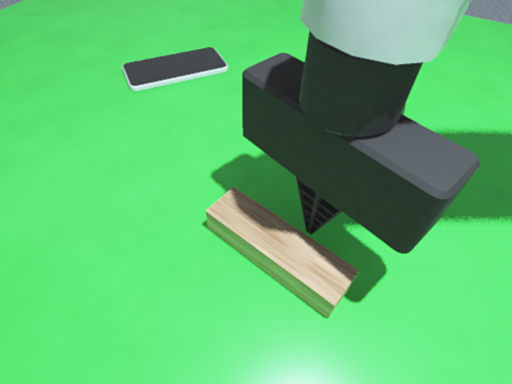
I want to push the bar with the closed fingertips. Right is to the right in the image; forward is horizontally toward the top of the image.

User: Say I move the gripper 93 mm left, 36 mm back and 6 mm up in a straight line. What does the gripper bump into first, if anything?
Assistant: The bar
